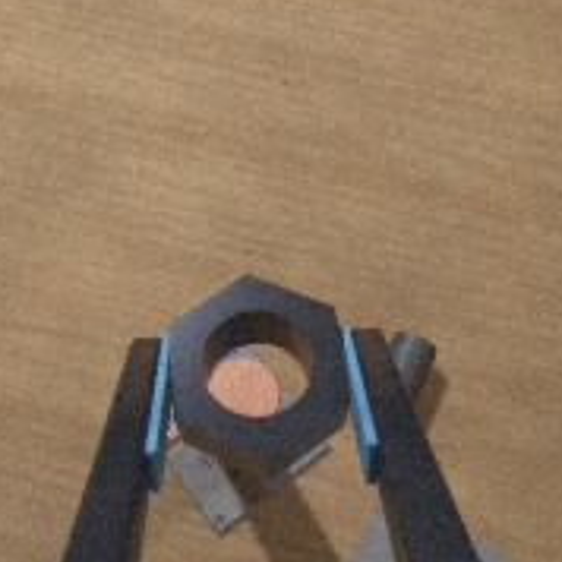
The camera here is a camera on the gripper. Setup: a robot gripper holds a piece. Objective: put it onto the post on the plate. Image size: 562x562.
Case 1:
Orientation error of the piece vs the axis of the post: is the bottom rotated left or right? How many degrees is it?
3° right
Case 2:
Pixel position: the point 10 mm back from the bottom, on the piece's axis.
[257, 374]
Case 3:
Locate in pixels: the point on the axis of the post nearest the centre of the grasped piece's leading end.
[245, 358]
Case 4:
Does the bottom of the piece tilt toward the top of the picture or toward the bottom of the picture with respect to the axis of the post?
Down
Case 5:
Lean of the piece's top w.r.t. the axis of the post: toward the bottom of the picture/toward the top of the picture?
Up
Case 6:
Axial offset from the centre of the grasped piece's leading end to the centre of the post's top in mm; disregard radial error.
Unclear from nearly end-on: about 19 to 40 mm. A look from the side would help.
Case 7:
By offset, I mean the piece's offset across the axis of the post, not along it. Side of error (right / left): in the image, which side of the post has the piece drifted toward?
Right
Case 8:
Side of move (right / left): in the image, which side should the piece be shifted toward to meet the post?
Left
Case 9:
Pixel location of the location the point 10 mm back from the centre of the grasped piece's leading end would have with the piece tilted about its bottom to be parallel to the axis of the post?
[260, 380]
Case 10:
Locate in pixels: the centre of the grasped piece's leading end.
[258, 391]
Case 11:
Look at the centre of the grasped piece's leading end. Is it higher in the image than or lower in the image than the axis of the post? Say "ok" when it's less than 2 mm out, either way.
Lower
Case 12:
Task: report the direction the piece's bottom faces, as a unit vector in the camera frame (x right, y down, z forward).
[0.04, 0.48, 0.88]
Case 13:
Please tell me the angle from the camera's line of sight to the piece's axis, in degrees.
19
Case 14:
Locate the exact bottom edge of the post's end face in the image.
[243, 429]
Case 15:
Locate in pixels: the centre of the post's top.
[242, 393]
